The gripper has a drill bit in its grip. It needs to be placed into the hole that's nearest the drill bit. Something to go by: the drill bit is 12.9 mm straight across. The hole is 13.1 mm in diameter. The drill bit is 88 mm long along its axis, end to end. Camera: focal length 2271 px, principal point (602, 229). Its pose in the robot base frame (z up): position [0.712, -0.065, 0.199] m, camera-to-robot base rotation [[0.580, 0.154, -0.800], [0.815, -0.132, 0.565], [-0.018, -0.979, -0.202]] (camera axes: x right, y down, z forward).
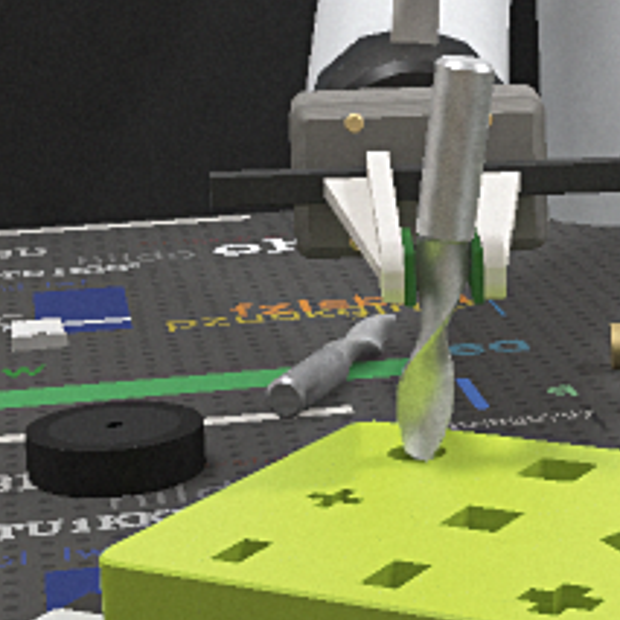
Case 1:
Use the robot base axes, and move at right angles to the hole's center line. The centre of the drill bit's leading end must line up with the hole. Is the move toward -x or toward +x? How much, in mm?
-x, 3.8 mm

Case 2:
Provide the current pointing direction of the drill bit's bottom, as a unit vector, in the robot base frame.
[-0.09, -0.12, -0.99]

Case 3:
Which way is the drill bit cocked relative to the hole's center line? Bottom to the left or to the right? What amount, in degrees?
Left, 8.7°

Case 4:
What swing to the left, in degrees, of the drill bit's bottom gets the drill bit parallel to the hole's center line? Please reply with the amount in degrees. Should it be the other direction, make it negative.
-8.7

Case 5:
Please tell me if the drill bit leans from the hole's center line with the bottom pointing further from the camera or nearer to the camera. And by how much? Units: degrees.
Further, 0.8°

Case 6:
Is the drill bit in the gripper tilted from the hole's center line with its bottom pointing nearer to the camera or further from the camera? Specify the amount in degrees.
Further, 0.8°

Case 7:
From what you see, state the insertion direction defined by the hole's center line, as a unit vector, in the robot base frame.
[0.00, 0.00, -1.00]

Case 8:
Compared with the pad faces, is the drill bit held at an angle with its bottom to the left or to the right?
Left

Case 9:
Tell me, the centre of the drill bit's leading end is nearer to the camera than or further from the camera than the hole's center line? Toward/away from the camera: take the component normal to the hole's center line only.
Nearer

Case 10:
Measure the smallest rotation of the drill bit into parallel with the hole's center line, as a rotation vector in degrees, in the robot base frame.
[7, -5, 0]

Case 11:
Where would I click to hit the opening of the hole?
(417, 452)

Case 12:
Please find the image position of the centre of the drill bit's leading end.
(418, 451)

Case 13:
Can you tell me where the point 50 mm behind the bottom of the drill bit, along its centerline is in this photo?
(445, 231)

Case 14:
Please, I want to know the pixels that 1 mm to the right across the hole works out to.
4.5

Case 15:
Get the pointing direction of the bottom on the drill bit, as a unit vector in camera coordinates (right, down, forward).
[-0.13, 0.97, 0.20]

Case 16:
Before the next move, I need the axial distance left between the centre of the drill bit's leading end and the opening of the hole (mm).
1.5 mm

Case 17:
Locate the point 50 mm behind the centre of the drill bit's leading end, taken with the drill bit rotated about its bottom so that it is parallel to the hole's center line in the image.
(410, 229)

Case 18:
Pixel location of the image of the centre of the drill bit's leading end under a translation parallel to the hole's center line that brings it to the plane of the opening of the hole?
(418, 458)
